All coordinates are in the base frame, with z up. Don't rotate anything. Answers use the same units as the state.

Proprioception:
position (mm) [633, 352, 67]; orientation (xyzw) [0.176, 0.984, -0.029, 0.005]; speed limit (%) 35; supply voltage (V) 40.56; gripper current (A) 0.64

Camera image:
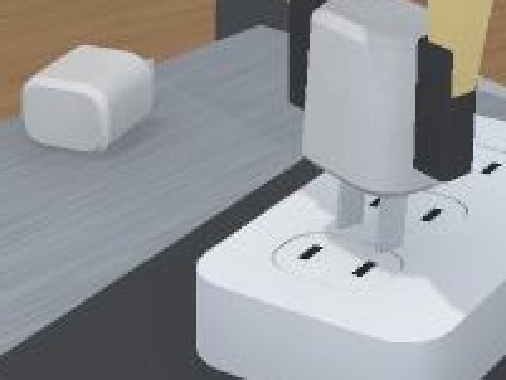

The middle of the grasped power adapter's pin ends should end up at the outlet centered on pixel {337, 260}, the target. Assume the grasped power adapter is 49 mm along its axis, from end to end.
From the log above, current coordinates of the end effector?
[633, 352, 67]
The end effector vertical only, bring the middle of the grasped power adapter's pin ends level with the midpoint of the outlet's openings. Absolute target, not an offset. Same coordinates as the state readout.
[633, 352, 67]
